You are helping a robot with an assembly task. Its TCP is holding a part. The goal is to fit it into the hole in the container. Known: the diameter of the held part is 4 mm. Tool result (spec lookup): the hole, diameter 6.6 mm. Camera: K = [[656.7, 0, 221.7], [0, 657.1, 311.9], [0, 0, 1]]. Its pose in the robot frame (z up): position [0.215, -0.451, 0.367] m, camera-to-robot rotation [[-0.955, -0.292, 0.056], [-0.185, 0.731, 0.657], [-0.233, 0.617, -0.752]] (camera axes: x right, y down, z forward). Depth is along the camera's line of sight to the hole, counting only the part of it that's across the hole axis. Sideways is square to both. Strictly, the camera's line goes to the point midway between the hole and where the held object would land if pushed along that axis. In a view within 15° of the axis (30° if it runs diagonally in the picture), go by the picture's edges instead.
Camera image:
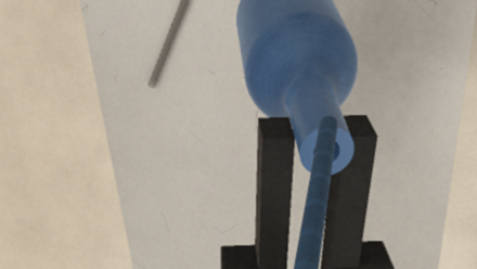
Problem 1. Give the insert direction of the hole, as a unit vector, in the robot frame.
[0.27, 0.00, -0.96]
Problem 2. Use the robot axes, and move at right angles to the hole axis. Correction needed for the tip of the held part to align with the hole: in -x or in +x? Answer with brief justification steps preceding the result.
Move right ≈ -2.4 mm, along [-0.81, -0.54, -0.23]
Move away from the camera ≈ 13.0 mm, along [-0.52, 0.84, -0.14]
x: -2.4 × -0.81 + 13.0 × -0.52 = -4.8 mm
Answer: -x
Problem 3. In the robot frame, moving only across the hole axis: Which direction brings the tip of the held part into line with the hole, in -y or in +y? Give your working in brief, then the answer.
Move right ≈ -2.4 mm, along [-0.81, -0.54, -0.23]
Move away from the camera ≈ 13.0 mm, along [-0.52, 0.84, -0.14]
y: -2.4 × -0.54 + 13.0 × 0.84 = 12.2 mm
Answer: +y
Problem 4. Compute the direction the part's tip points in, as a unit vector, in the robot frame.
[0.05, -0.03, -1.00]
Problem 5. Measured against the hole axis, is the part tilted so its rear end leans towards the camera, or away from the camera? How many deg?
Towards, 5°
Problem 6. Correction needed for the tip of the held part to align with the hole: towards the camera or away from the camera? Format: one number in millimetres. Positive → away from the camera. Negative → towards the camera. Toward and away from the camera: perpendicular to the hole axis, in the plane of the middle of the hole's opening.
13.0
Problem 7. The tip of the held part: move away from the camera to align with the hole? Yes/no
Yes
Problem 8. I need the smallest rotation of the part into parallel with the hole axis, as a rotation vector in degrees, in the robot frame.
[2, -13, 1]
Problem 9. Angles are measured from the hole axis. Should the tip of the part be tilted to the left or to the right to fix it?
The tip should be tilted to the left.
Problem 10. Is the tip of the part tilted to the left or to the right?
The tip is tilted to the right.
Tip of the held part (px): (328, 124)
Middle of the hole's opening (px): (326, 151)
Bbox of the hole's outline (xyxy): [313, 139, 340, 163]
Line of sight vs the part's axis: 26°
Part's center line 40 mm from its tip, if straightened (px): (363, 227)
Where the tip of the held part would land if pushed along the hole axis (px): (321, 102)
